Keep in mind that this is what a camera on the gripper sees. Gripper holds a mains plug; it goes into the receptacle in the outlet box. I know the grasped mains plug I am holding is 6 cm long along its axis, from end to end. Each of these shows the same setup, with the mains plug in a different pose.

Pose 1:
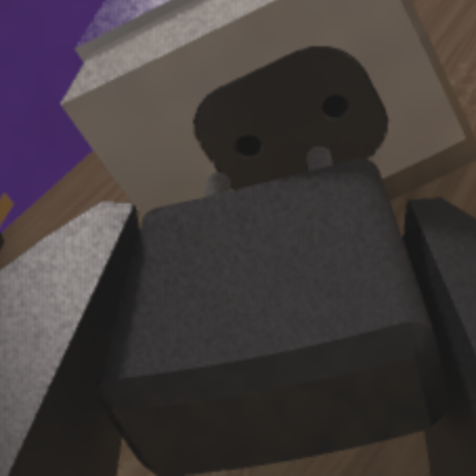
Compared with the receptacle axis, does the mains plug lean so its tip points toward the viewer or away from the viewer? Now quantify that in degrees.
away, 6°
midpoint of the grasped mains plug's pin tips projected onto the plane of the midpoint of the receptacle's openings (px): (268, 137)

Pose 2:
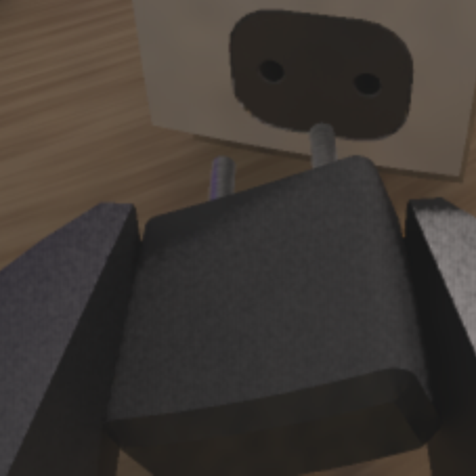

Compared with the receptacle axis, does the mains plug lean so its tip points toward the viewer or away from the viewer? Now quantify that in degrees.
away, 10°
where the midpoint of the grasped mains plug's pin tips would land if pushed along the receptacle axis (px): (295, 96)

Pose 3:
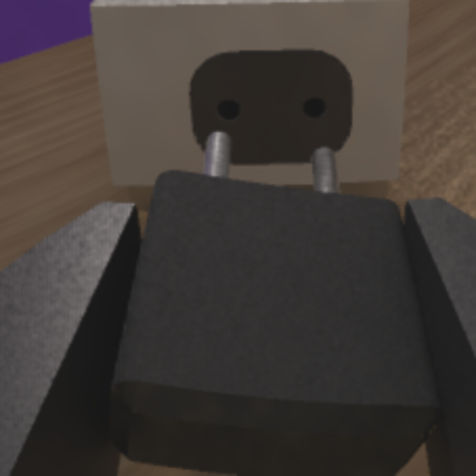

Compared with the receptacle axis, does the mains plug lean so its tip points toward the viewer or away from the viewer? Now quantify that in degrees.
toward, 7°
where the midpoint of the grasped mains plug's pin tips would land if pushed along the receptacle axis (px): (270, 82)

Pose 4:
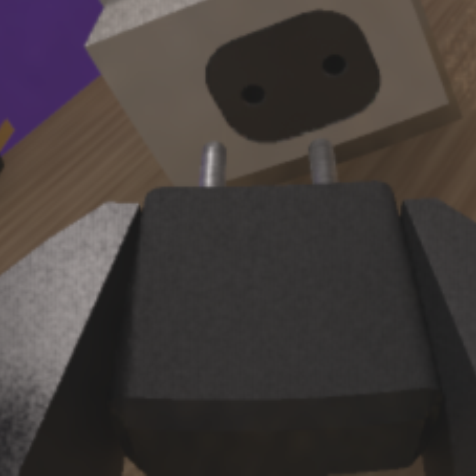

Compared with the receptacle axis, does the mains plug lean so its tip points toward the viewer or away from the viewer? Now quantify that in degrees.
away, 1°
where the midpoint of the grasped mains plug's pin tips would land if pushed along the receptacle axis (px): (268, 70)

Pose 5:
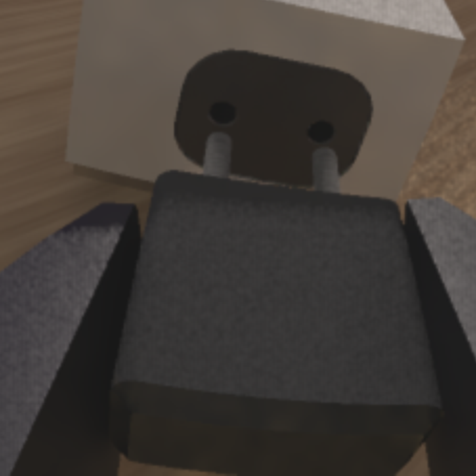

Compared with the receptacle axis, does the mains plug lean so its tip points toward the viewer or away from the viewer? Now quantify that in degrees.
0°
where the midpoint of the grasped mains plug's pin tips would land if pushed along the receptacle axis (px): (272, 125)

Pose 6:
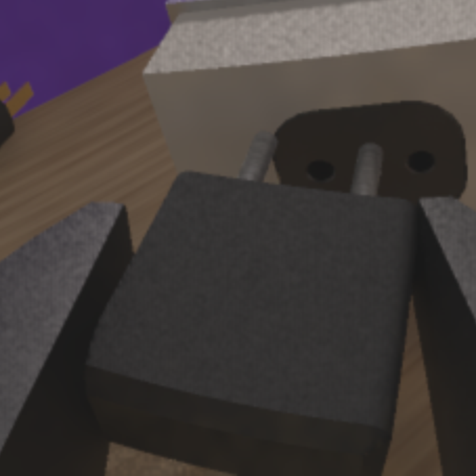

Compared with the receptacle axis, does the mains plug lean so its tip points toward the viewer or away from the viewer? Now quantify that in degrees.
toward, 1°
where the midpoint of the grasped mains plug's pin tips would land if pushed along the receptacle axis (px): (320, 134)

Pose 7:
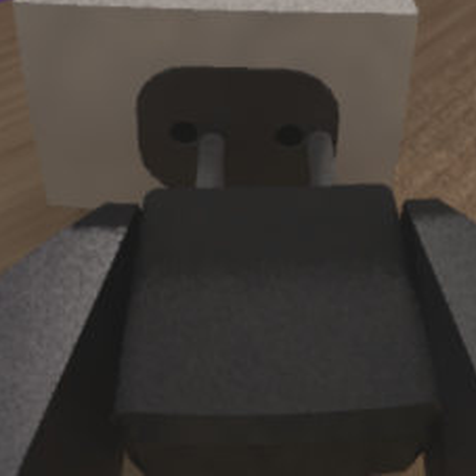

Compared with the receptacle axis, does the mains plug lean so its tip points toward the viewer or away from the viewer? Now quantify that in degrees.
toward, 4°
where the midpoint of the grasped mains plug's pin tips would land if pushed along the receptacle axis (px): (265, 137)

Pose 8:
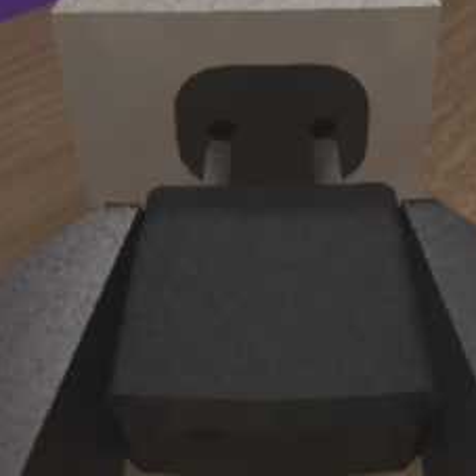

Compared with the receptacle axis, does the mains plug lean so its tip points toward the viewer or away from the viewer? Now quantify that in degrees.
0°
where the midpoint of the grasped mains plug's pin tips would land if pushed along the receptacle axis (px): (272, 131)
